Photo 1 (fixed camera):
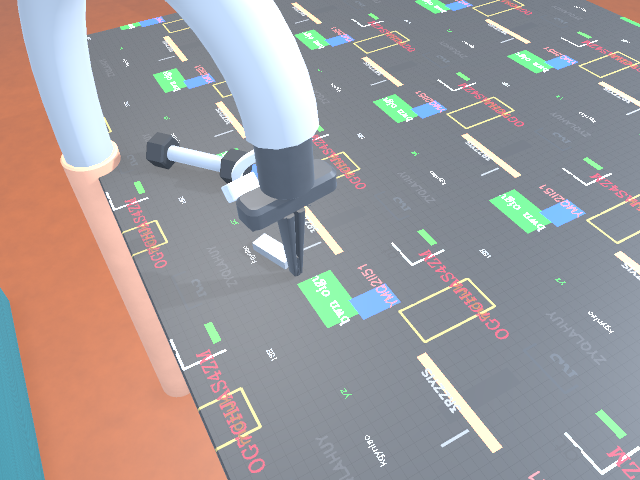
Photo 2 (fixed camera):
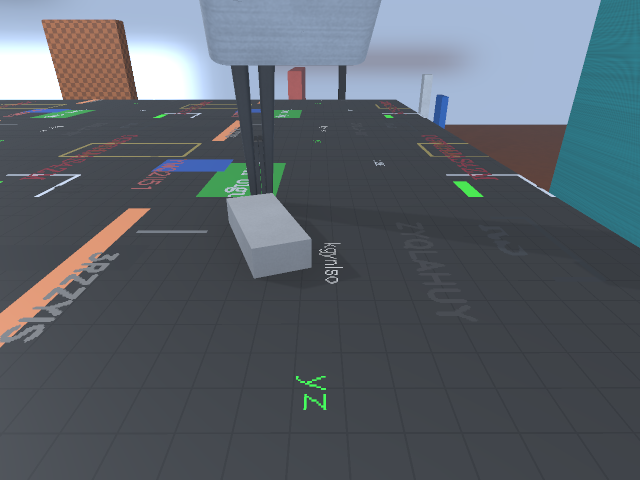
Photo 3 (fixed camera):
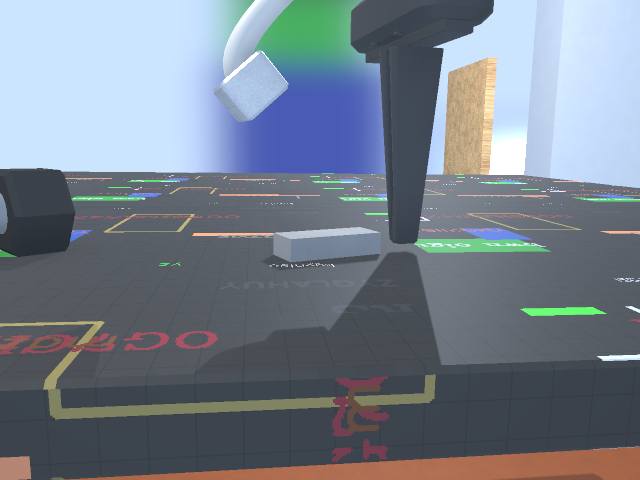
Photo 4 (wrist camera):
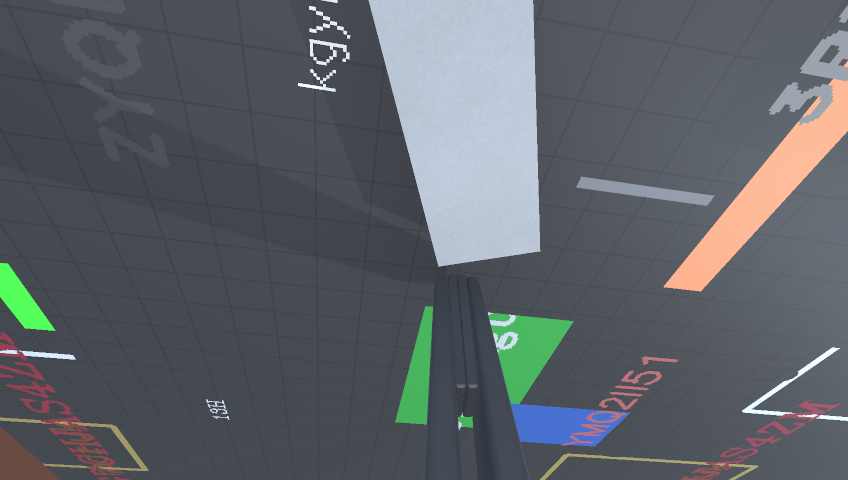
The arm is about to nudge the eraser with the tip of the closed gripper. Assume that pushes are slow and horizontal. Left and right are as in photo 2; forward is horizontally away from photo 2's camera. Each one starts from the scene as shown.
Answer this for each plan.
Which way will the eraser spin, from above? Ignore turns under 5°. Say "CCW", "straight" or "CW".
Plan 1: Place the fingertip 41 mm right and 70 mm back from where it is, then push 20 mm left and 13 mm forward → CW
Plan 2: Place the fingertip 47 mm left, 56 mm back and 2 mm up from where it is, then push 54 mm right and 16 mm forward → CW
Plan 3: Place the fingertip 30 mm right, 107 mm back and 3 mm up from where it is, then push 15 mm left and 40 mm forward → straight
